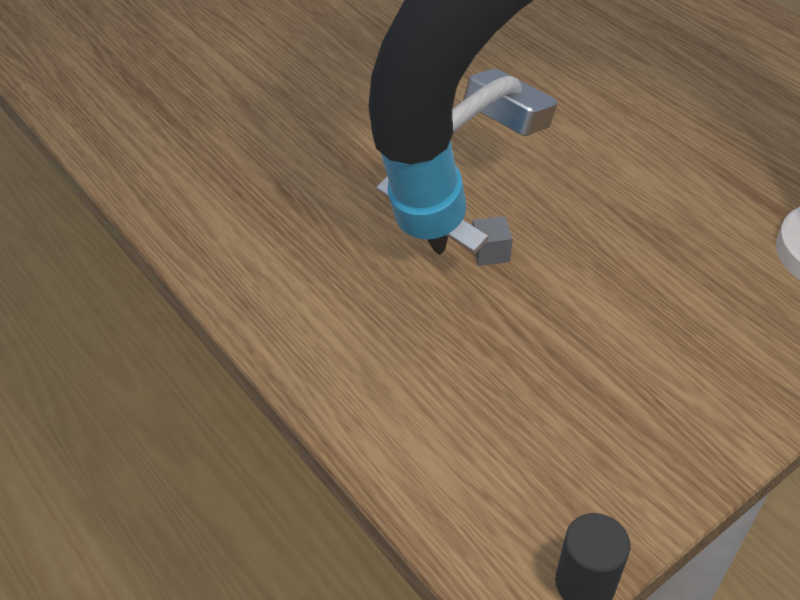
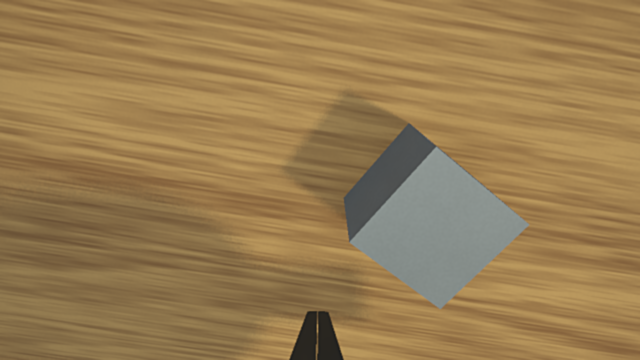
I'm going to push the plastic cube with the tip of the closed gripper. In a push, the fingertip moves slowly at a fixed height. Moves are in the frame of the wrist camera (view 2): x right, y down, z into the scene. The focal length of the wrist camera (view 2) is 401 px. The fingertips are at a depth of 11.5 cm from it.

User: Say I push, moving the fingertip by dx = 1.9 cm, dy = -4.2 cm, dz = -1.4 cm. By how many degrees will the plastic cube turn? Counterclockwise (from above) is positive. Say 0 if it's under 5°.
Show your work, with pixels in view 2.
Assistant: The push goes from [317, 317] to [392, 170].
In view 2, it goes mostly up.
The center of mass is at [423, 209]. Projected to the push's height, it's at [420, 203].
The push's line passes left of the center of mass.
Pushing up, left of the center of mass, turns it clockwise.
Answer: -38

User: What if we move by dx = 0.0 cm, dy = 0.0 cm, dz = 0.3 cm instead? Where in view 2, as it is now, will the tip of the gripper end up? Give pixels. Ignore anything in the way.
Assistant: [317, 313]

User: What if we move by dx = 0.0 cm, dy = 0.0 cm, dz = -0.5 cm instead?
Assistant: [317, 323]

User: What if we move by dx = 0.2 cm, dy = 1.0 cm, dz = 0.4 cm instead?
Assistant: [323, 344]
